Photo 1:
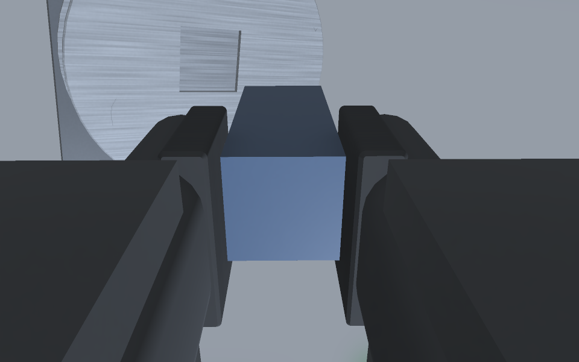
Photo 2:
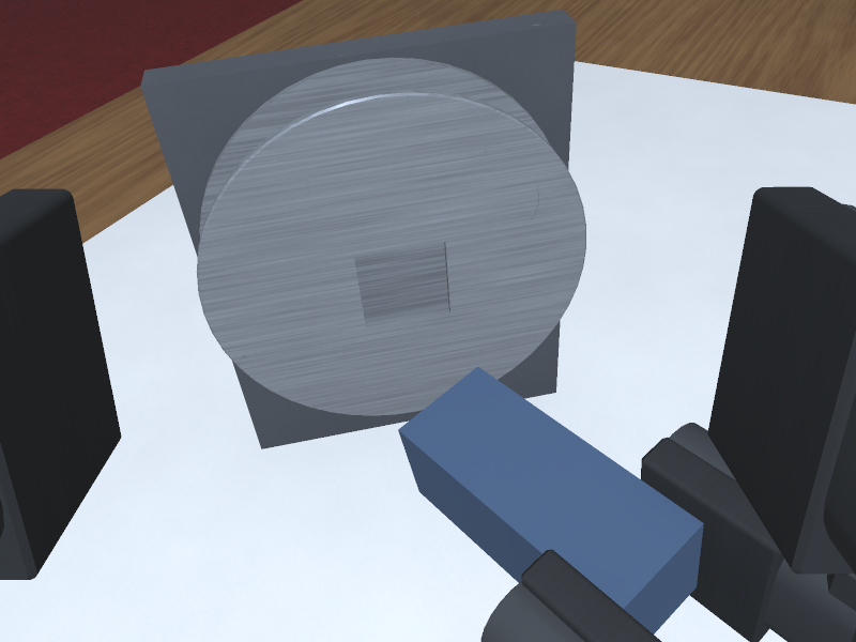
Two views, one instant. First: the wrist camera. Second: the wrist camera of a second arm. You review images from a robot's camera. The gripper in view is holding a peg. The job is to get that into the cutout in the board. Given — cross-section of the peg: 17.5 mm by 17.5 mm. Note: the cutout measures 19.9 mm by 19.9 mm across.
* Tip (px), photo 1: (283, 122)
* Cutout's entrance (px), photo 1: (210, 61)
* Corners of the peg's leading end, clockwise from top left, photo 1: (244, 85), (320, 85), (318, 156), (247, 156)
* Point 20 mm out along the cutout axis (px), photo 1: (236, 73)
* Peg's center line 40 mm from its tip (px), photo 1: (283, 201)
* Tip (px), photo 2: (448, 430)
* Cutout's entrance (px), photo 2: (404, 286)
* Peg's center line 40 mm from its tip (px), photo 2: (640, 585)
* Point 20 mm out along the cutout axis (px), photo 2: (420, 345)
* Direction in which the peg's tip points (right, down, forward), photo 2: [-0.64, -0.44, 0.64]
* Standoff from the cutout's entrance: 48 mm
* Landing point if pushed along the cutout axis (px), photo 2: (401, 265)
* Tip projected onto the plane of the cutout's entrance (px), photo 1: (210, 79)

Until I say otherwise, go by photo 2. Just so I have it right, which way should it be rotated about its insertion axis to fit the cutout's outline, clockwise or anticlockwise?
Clockwise

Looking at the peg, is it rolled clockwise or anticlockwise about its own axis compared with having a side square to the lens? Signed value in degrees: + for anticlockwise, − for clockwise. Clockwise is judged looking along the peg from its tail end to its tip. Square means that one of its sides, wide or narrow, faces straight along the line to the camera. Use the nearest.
-22

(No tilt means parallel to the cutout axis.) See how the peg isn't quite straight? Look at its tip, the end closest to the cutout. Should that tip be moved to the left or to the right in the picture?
Right

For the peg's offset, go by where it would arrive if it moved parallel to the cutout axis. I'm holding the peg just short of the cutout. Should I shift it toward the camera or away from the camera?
I should shift it away from the camera.

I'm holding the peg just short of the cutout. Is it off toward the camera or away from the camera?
It's off toward the camera.

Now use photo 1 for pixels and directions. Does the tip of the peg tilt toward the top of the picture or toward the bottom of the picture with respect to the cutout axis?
Up
